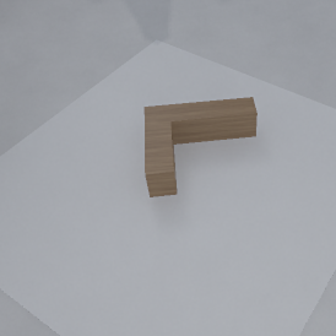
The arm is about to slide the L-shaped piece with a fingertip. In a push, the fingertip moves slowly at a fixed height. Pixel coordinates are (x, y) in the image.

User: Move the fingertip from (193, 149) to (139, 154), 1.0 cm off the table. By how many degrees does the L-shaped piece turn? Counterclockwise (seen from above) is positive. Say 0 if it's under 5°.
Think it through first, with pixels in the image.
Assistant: In the image, it goes mostly left.
The center of mass is at (186, 134). Projected to the push's height, it's at (187, 138).
The push's line passes below the center of mass.
Pushing left, below the center of mass, turns it clockwise.
Answer: -22
